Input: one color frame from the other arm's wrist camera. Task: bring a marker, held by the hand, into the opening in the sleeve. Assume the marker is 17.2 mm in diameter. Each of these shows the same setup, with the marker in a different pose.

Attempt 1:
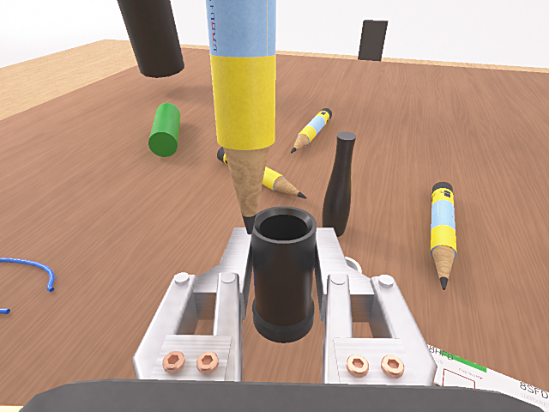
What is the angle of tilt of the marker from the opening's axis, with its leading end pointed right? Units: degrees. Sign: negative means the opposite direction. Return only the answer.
-1
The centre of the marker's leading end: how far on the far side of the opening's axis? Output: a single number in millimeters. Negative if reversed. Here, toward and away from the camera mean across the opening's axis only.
-6.9
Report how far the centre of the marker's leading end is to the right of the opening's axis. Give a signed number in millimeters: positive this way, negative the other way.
-12.5
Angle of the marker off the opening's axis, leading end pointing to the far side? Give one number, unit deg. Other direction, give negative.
0
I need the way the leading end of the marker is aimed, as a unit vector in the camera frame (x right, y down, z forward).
[-0.01, 0.86, 0.51]

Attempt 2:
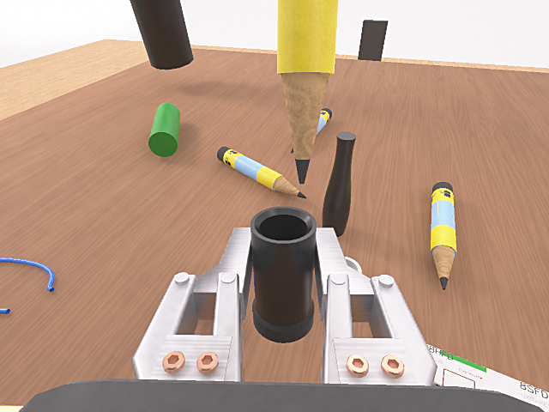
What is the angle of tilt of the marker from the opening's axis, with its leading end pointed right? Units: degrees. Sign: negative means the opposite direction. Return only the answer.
0
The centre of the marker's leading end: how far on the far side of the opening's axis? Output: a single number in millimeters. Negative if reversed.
-2.6
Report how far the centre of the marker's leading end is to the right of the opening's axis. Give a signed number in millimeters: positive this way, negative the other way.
+6.3
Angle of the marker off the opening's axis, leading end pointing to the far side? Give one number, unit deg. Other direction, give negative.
-11
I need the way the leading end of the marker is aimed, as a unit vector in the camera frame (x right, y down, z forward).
[0.00, 0.94, 0.33]

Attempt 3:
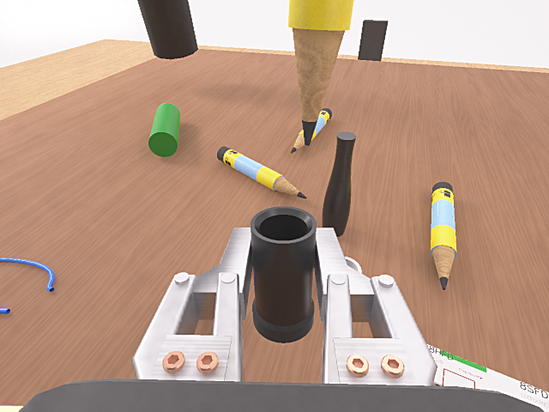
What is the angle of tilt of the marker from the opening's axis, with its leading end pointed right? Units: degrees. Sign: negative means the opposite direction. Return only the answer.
-3
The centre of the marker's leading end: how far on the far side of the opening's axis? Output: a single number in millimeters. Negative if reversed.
+3.6
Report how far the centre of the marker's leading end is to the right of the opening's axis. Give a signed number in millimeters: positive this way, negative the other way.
+7.9
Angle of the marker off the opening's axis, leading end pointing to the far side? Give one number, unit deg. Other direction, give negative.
+1
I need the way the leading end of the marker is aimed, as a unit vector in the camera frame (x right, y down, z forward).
[-0.04, 0.84, 0.54]

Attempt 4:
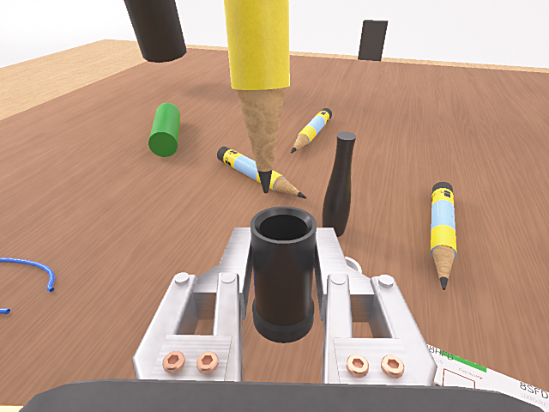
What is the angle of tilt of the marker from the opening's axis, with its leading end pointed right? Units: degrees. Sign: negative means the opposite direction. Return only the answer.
+1
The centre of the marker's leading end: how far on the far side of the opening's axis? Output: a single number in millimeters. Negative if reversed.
-3.2
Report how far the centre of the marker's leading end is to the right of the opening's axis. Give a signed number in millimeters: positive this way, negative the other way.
-6.1
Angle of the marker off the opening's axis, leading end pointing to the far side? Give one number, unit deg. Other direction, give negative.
-4
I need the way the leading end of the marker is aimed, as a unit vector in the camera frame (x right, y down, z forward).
[0.03, 0.89, 0.45]

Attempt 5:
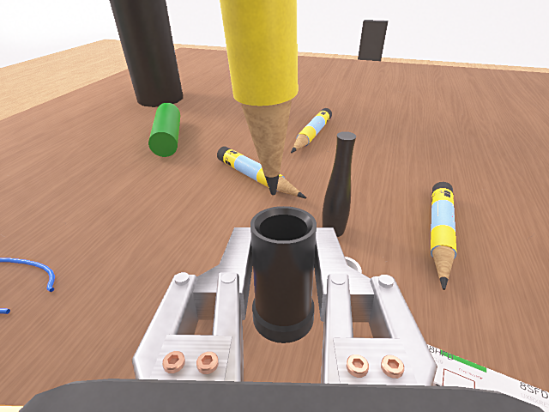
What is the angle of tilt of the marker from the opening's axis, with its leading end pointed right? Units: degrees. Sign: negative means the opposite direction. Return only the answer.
+3
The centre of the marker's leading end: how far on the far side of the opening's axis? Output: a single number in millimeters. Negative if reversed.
-5.4
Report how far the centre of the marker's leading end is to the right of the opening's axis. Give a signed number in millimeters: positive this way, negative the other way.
-3.5
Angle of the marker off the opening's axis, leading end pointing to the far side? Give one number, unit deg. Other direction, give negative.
+10
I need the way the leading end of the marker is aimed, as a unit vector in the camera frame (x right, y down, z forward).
[0.06, 0.76, 0.65]

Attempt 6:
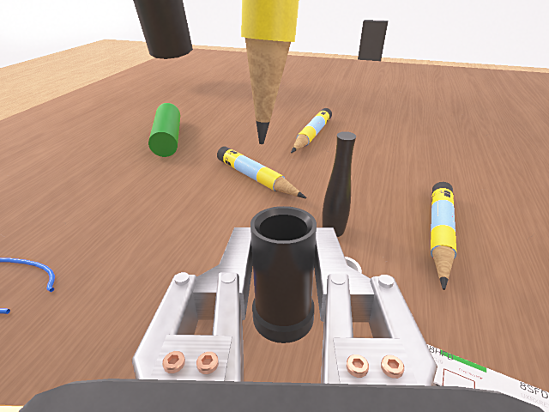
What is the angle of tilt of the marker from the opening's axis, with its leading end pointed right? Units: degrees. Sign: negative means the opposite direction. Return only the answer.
-5
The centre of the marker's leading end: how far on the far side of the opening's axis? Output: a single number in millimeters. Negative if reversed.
+13.6
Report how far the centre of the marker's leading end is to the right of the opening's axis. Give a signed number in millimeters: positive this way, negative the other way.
-7.6
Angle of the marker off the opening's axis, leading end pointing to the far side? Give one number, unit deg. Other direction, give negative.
-2
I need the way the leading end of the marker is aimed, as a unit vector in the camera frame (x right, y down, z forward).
[-0.08, 0.87, 0.49]
